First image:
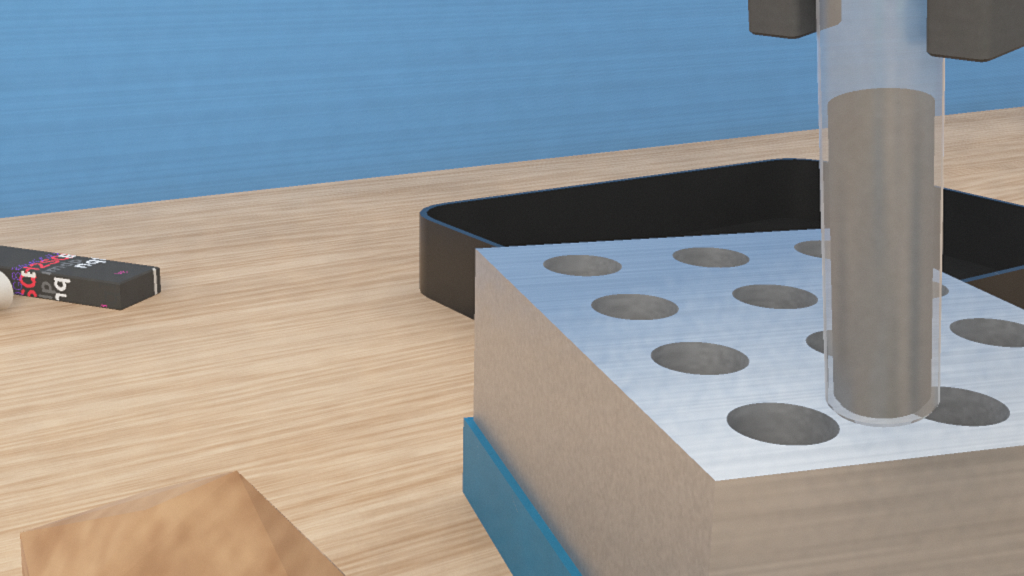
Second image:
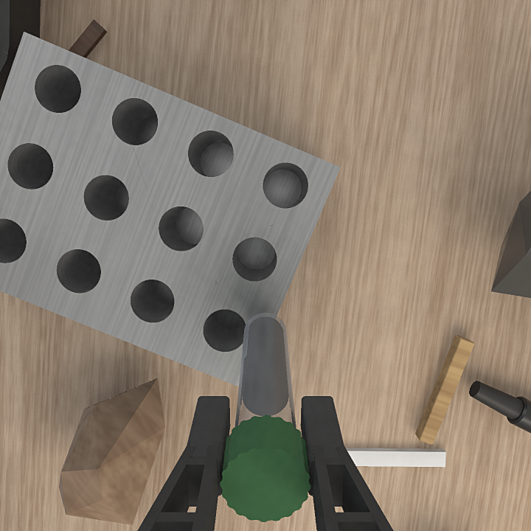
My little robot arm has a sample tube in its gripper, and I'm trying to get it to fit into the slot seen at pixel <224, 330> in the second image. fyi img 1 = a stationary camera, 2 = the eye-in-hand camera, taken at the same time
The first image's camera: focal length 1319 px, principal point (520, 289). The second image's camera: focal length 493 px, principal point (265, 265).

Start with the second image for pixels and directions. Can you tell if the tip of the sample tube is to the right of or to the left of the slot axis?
right
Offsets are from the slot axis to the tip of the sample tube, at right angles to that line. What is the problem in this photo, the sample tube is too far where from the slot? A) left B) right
B
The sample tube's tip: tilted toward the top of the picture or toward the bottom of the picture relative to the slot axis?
up
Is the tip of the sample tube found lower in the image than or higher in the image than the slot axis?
higher
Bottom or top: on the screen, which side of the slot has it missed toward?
top
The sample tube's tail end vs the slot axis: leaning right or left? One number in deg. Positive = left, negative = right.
0
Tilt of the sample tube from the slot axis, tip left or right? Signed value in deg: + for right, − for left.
0
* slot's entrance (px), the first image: (782, 423)
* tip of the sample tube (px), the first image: (882, 402)
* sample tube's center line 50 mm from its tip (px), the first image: (880, 79)
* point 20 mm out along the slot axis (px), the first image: (792, 304)
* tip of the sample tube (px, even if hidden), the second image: (265, 331)
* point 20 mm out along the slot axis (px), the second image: (220, 344)
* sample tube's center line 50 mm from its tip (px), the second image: (265, 402)
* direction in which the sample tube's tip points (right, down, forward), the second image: [0.00, -0.29, 0.96]
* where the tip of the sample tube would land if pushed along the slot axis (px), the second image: (265, 326)
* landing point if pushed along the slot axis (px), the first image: (876, 454)
